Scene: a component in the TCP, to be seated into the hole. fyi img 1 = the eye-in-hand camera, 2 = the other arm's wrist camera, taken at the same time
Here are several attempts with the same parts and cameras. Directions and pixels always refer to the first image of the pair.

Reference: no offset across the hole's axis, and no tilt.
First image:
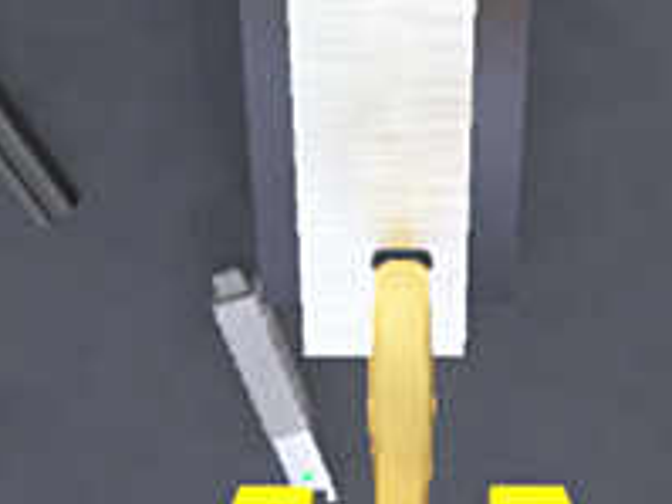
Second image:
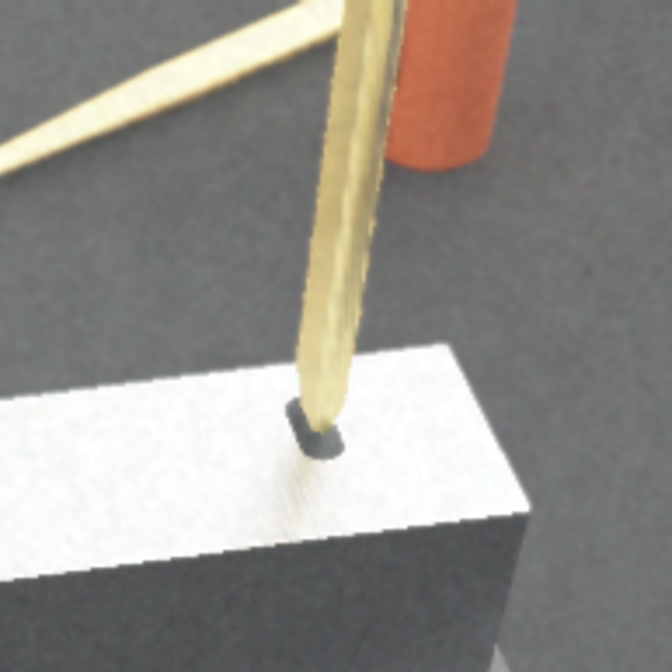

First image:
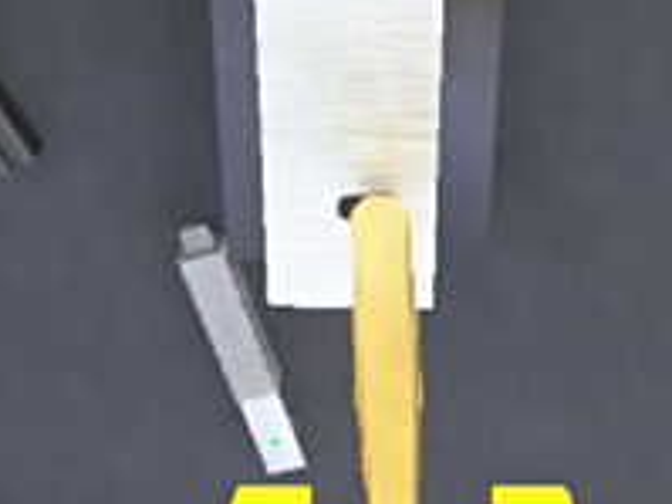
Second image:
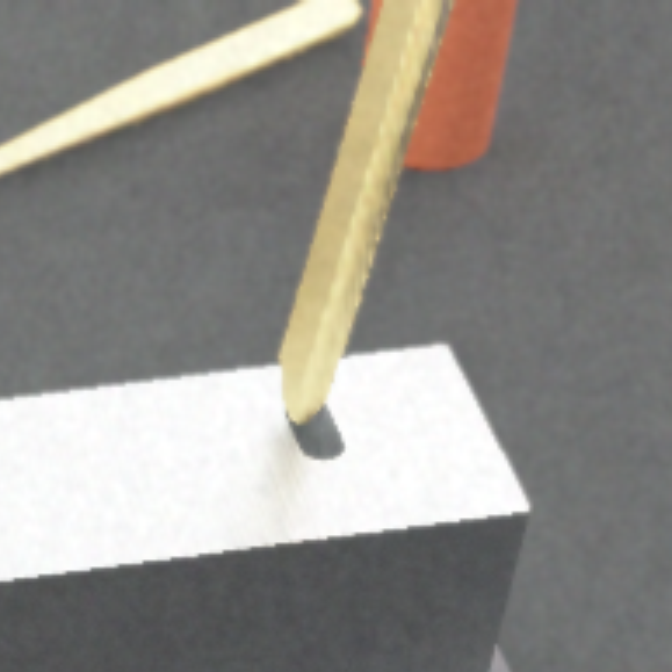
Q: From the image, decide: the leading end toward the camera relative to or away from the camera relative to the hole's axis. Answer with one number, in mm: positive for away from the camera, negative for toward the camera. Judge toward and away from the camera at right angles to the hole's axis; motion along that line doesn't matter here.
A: -2
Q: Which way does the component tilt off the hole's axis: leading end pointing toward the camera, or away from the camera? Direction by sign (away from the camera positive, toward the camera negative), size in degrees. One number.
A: -10
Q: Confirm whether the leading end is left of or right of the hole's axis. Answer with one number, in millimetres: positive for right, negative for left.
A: +2

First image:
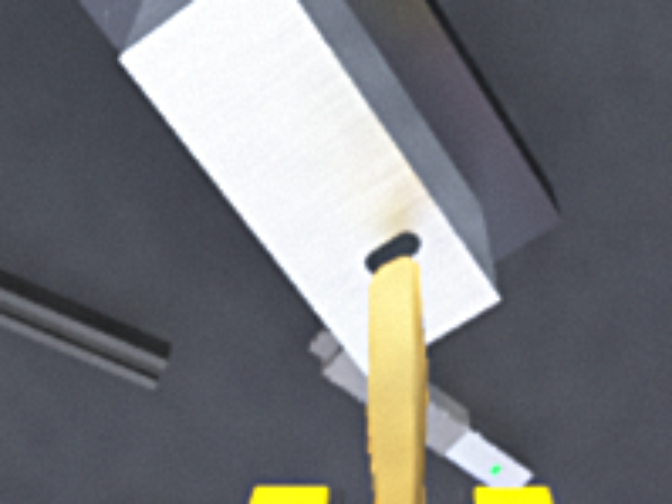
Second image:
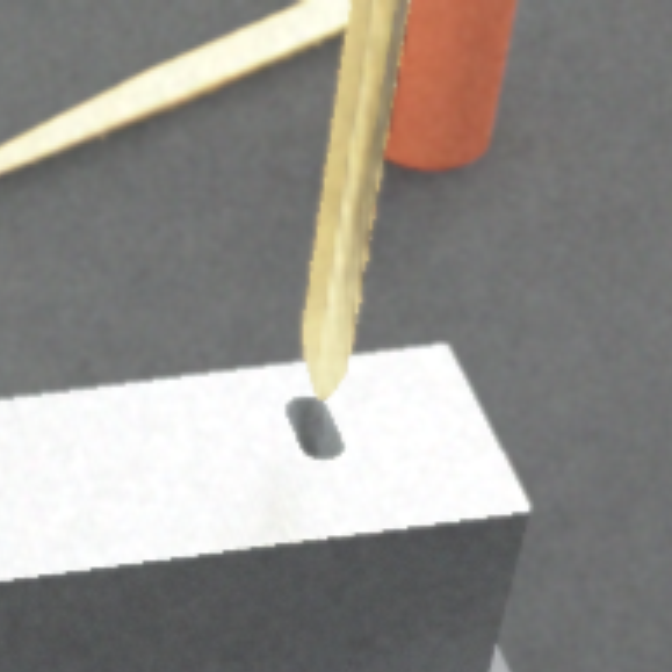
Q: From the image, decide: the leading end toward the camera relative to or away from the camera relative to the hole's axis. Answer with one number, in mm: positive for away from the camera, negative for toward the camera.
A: 0
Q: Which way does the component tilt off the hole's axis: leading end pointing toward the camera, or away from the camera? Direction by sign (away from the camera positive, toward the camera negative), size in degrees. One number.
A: -1
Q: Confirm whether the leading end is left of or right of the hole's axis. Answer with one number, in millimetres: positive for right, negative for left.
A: 0

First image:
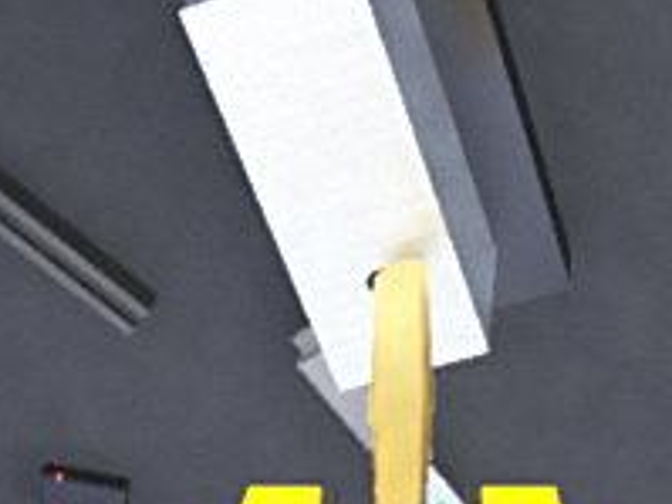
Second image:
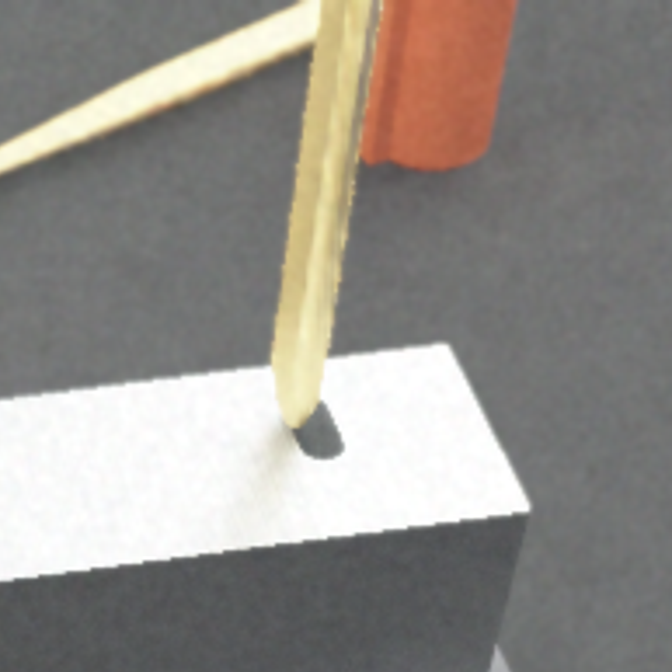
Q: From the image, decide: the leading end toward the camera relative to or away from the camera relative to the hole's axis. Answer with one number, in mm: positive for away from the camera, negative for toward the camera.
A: -3
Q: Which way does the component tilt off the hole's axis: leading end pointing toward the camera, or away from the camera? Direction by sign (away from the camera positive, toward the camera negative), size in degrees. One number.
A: 0
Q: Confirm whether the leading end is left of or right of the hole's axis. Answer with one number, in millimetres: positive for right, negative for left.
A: +1
